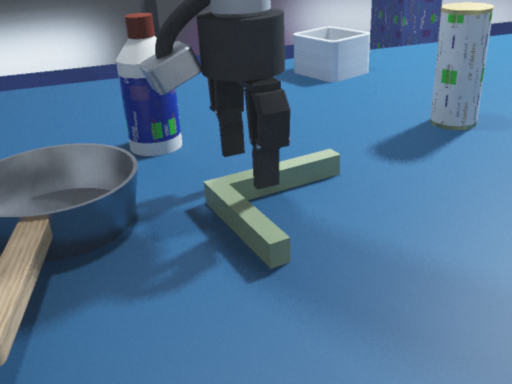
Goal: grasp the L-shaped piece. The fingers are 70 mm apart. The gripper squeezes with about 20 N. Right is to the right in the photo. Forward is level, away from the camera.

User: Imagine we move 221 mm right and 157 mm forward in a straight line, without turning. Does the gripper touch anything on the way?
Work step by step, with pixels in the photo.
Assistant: Path of the gripper's tip: [249, 168] to [441, 104]
Height above the table: 29 mm to 29 mm
After 238 mm, the body of the gripper hits the can at [453, 9].
Answer: Yes
